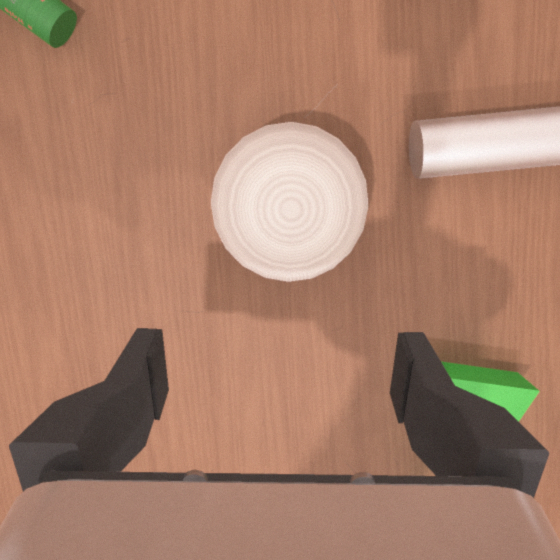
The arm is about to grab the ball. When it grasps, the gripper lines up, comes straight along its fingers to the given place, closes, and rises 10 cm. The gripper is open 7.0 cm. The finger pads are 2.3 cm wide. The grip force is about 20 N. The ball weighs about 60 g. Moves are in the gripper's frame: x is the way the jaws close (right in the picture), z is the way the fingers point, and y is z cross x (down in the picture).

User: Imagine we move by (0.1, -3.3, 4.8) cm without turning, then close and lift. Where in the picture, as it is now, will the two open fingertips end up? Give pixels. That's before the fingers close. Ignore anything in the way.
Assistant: (188, 206) and (382, 209)

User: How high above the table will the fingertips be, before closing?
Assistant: 3.4 cm

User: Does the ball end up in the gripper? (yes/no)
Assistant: yes
